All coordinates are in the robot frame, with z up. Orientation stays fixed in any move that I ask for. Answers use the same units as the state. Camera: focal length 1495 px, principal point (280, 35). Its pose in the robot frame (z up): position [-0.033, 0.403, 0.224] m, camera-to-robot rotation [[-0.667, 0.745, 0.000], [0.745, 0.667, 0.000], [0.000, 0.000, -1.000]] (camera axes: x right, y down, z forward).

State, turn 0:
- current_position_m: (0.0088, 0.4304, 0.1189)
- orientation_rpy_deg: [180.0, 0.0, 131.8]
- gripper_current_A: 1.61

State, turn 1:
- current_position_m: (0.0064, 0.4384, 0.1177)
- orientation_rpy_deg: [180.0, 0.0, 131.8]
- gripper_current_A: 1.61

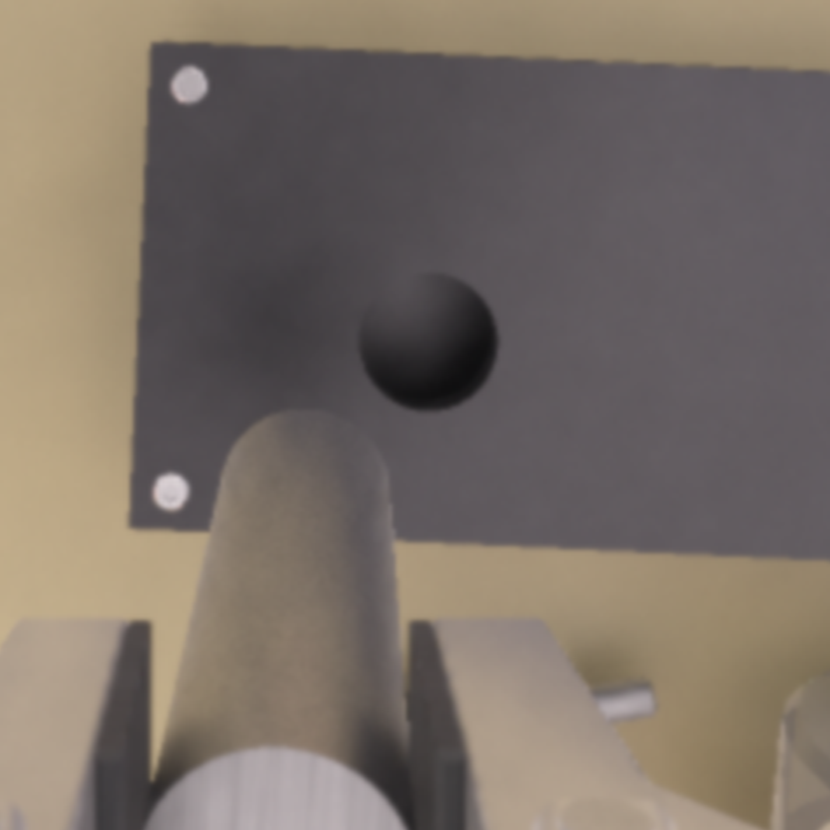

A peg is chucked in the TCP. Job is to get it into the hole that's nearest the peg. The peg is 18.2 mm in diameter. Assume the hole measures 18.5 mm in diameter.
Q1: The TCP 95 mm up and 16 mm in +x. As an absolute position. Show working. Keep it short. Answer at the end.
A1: Now at (0.0064, 0.4384, 0.1177)
Move by (0.0160, 0.0000, 0.0950)
x: 0.0064 + 0.0160 = 0.0224
y: 0.4384 + 0.0000 = 0.4384
z: 0.1177 + 0.0950 = 0.2127
So: (0.0224, 0.4384, 0.2127)
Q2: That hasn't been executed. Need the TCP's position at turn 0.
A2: (0.0088, 0.4304, 0.1189)
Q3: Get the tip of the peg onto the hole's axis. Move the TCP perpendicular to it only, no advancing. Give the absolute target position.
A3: (-0.0112, 0.4454, 0.1177)
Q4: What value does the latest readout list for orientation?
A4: [180.0, 0.0, 131.8]
